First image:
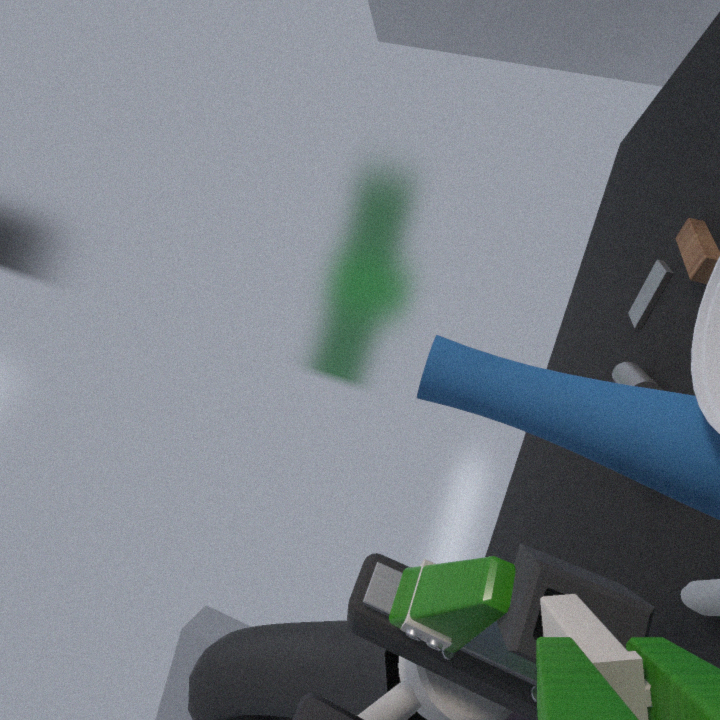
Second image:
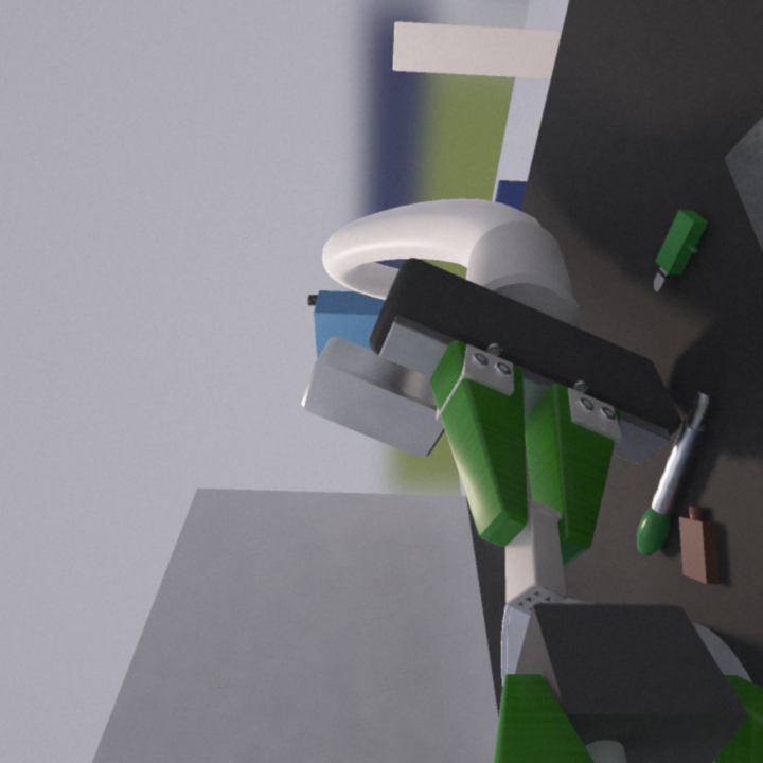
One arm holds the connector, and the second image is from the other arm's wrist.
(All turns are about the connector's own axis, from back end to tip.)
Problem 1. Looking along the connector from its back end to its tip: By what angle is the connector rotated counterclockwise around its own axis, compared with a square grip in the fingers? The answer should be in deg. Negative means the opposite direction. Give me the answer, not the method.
5.0
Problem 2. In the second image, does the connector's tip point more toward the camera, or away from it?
toward
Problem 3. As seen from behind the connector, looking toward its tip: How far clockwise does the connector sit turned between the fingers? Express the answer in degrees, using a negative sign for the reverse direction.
-5.0
